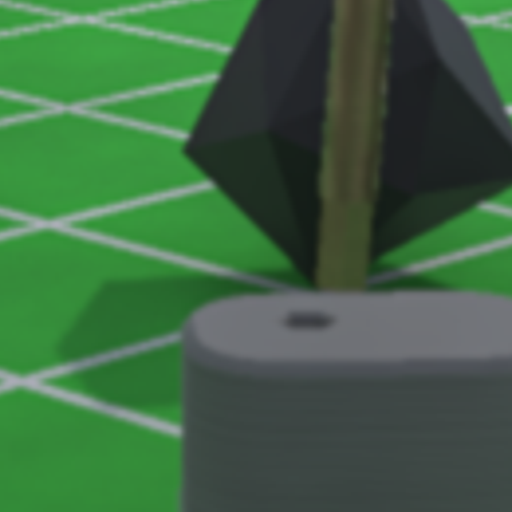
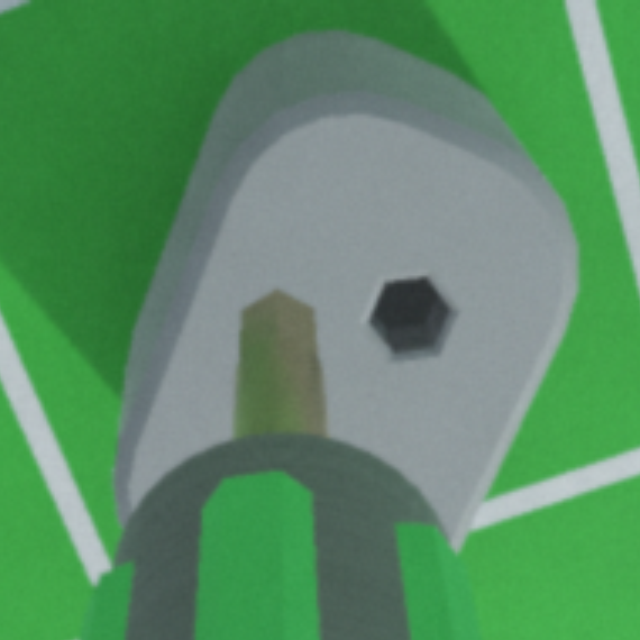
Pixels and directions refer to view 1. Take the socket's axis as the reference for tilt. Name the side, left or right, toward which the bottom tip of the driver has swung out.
left
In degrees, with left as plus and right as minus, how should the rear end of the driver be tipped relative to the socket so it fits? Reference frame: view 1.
+4°
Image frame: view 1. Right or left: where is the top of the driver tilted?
right
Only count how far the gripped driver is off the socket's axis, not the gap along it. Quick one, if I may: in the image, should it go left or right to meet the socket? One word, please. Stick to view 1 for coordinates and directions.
left
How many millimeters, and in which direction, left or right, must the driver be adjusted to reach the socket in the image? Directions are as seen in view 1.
4 mm, left
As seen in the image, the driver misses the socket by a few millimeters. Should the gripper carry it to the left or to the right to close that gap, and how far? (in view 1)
To the left, 4 mm
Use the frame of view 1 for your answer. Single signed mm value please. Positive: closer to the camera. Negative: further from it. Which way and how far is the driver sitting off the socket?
9
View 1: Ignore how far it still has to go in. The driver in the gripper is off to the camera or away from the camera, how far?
To the camera, 9 mm.
